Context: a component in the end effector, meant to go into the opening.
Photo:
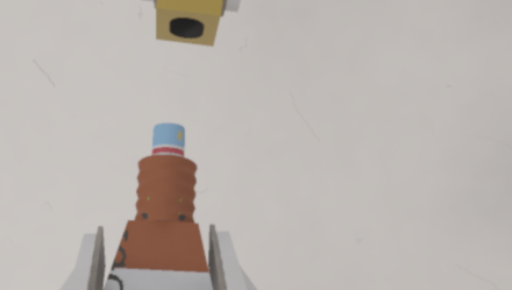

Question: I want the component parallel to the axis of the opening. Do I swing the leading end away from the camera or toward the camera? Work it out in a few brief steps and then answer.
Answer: If it were straight, the component would be seen about 77° from end-on
It's seen about 72° from end-on
Its tail end leans 77 - 72 = 5° toward the camera, so its leading end points away from the camera
=> Toward
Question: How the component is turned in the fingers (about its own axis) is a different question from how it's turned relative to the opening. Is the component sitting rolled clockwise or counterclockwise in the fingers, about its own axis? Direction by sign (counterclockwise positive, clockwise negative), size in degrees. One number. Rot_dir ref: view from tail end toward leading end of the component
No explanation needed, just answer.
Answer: 2
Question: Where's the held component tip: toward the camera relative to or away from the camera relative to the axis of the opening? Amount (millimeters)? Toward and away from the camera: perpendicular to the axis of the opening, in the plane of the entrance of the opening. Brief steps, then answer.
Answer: Leading end at (169, 130), opening at (186, 28)
Gap along the axis ≈ 21.8 mm
Pushed straight in, it lands at (182, 31)
Its miss has a component of 4.0 px away from the camera
Scale that way ≈ 1.8 px/mm
Offset = 4.0 / 1.8 = 2.2 mm
=> Away, 2.2 mm
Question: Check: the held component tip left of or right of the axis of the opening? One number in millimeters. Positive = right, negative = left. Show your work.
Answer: Leading end at (169, 130), opening at (186, 28)
Gap along the axis ≈ 21.8 mm
Pushed straight in, it lands at (182, 31)
Its miss has a component of 3.7 px left
Scale that way ≈ 4.6 px/mm
Offset = 3.7 / 4.6 = 0.8 mm
=> -0.8
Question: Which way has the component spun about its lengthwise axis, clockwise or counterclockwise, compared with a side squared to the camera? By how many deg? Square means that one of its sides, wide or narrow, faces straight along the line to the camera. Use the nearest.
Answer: Counterclockwise, 2 deg
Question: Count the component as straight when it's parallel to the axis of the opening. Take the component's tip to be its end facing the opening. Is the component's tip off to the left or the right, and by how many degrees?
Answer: The left, 4°
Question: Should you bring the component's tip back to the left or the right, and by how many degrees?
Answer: The right, 4°
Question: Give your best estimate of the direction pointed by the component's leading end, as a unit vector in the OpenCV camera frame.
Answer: [0.06, -0.99, 0.09]
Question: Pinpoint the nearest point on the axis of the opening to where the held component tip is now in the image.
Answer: (173, 128)
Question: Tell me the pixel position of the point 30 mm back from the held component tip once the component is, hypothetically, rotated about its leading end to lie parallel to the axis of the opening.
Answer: (151, 266)
